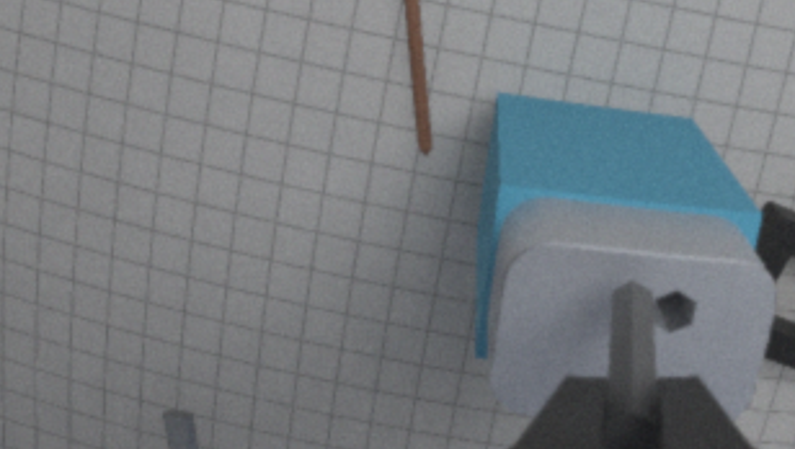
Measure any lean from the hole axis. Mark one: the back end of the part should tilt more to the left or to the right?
right
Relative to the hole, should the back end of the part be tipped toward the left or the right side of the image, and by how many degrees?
Toward the right side, 6 degrees
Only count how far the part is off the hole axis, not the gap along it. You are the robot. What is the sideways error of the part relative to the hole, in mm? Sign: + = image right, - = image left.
-6.3 mm
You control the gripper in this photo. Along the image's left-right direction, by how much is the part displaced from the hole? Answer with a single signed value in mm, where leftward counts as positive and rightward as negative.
+6.3 mm
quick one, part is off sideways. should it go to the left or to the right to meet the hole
to the right
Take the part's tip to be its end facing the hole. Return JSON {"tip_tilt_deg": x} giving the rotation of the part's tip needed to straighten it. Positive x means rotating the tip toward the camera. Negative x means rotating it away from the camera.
{"tip_tilt_deg": 6}
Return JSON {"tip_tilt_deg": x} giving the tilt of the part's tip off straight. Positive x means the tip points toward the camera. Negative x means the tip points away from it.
{"tip_tilt_deg": -6}
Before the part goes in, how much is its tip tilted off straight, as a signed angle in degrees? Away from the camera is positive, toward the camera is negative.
+6°
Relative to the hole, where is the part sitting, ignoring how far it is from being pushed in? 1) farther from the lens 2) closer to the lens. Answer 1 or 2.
2
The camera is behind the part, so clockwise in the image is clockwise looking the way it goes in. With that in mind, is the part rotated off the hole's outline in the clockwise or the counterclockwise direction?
It's rotated off in the counterclockwise direction.
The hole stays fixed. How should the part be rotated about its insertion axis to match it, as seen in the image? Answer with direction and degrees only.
clockwise 9 degrees
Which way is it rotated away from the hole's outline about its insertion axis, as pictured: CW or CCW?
CCW
